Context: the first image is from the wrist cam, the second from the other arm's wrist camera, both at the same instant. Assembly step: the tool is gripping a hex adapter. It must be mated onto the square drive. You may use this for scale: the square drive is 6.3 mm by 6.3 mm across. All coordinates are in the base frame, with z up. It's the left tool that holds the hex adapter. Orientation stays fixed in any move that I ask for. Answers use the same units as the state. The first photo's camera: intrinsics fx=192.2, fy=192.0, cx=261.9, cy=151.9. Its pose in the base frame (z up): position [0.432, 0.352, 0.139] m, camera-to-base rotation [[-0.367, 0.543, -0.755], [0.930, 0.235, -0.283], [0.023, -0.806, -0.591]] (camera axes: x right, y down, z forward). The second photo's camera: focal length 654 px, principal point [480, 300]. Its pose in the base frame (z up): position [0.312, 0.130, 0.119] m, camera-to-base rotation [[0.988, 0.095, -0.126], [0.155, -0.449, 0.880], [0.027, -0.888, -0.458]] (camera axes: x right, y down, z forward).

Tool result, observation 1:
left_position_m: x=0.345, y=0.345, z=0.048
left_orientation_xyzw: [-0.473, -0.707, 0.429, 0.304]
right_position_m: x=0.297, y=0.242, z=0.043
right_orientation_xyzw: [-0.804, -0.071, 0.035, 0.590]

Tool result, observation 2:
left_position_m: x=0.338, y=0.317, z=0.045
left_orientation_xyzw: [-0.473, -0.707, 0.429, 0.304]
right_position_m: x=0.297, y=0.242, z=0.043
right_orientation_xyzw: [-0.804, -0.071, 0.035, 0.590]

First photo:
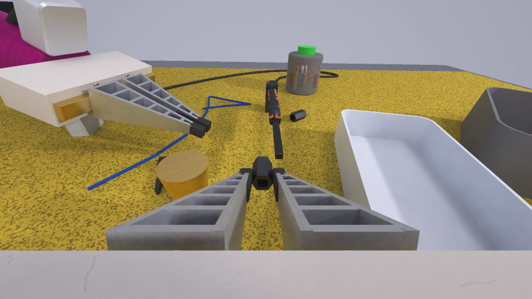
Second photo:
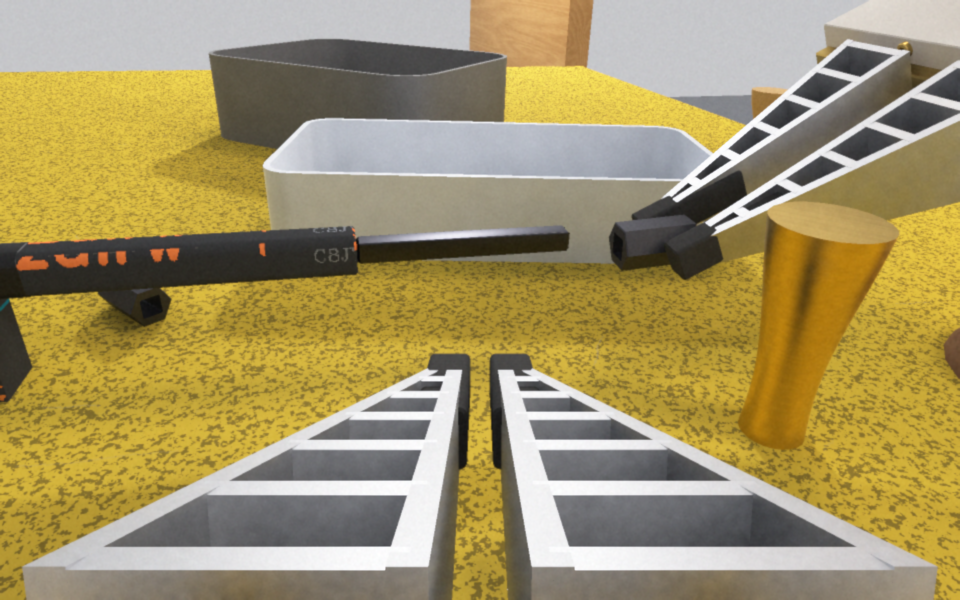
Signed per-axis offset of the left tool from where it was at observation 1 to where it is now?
x=-0.007, y=-0.028, z=-0.003

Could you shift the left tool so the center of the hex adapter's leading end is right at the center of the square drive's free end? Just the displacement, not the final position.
x=-0.015, y=0.009, z=-0.002

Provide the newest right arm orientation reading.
[-0.804, -0.071, 0.035, 0.590]
